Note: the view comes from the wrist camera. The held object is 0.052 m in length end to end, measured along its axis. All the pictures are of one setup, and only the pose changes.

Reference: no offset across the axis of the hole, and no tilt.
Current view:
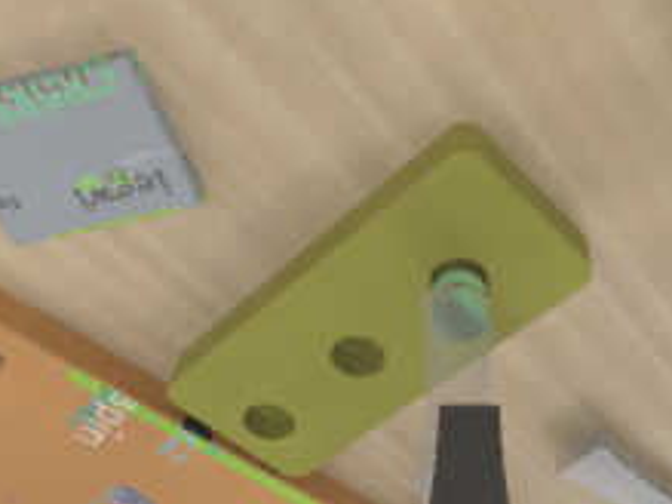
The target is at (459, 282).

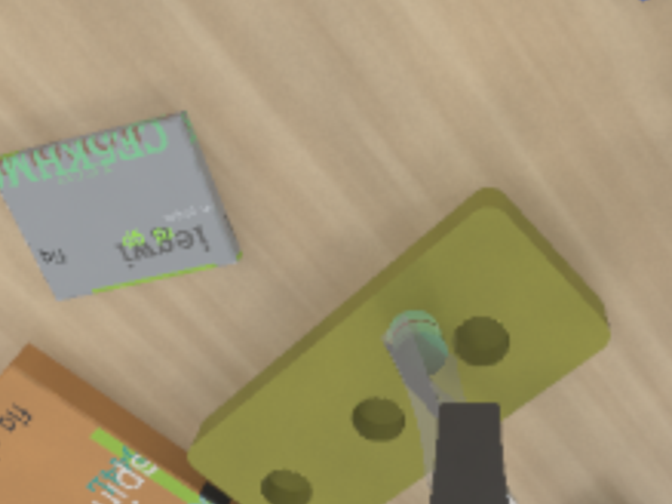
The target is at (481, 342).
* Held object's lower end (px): (412, 331)
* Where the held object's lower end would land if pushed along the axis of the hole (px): (413, 327)
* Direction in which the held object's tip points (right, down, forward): [-0.23, -0.50, 0.83]

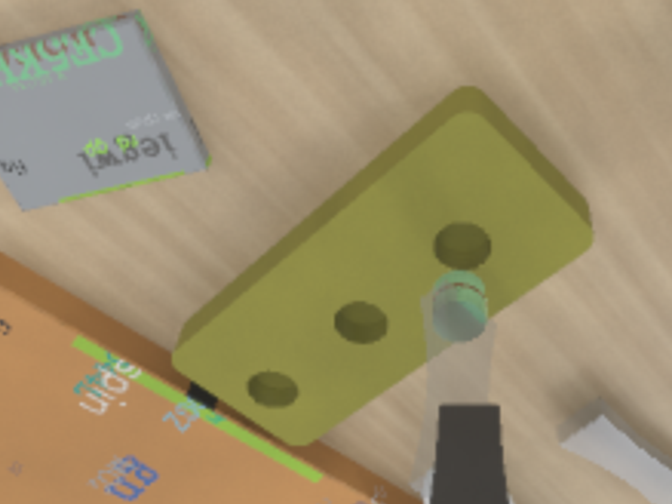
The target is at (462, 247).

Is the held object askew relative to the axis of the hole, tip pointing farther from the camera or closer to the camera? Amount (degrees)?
0 degrees
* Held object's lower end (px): (459, 290)
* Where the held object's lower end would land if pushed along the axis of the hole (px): (459, 265)
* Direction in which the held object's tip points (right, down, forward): [0.00, -0.66, 0.75]

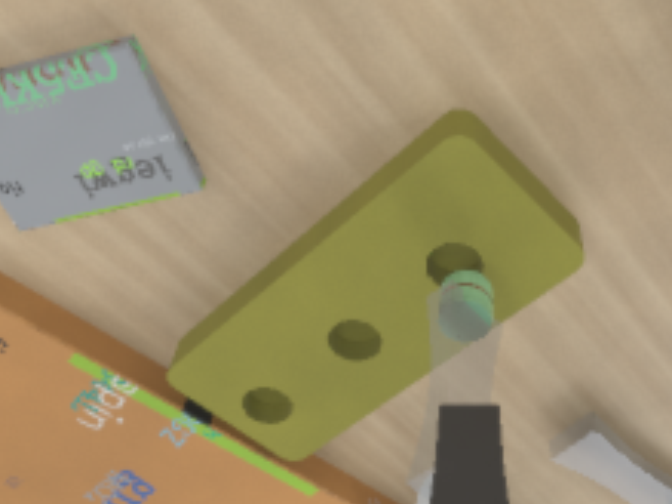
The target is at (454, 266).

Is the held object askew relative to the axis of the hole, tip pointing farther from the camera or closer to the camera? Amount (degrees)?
0 degrees
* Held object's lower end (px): (466, 290)
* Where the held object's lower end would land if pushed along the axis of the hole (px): (466, 267)
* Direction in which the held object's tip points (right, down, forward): [0.03, -0.66, 0.75]

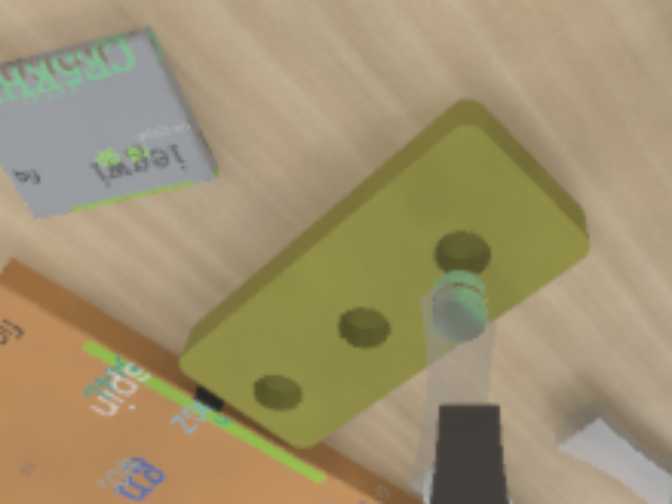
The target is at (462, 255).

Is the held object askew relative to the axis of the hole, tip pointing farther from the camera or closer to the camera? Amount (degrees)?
0 degrees
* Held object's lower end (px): (459, 290)
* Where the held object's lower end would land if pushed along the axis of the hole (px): (460, 255)
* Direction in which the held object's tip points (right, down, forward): [0.00, -0.66, 0.75]

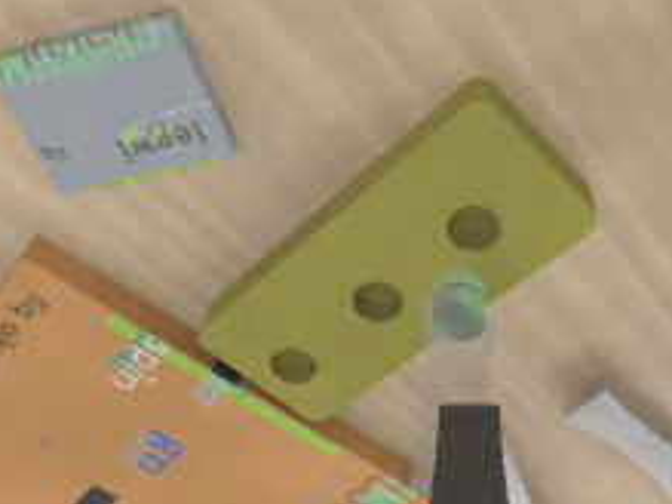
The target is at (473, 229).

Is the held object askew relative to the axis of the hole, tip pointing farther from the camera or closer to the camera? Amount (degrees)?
0 degrees
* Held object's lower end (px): (459, 290)
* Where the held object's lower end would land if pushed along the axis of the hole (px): (460, 229)
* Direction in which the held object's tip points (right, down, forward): [0.00, -0.66, 0.75]

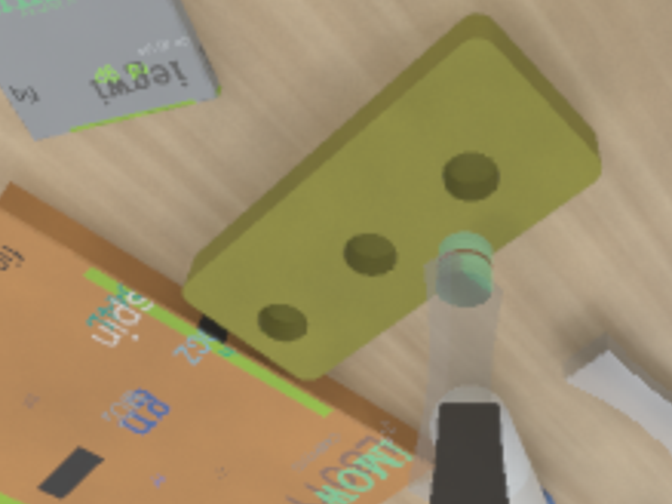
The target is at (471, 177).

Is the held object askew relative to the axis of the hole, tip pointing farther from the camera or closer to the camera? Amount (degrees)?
Closer, 10 degrees
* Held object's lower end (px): (465, 250)
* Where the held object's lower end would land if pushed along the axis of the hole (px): (466, 190)
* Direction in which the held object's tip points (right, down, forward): [0.03, -0.81, 0.59]

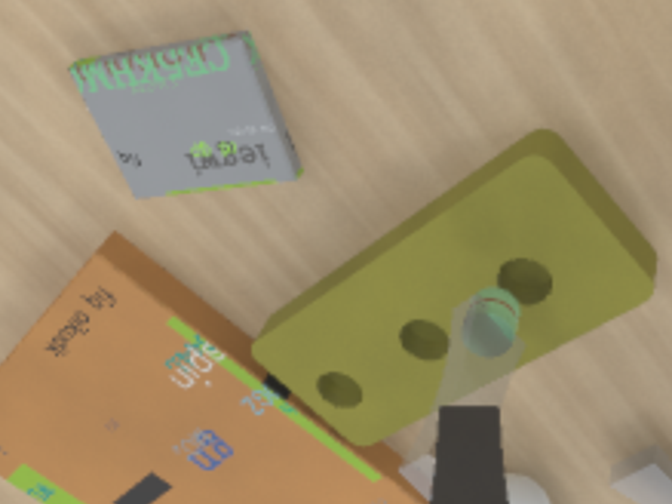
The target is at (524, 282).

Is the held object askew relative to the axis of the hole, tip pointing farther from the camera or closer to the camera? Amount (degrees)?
Farther, 6 degrees
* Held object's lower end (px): (494, 308)
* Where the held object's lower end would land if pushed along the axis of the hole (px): (503, 280)
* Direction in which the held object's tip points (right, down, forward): [0.17, -0.58, 0.80]
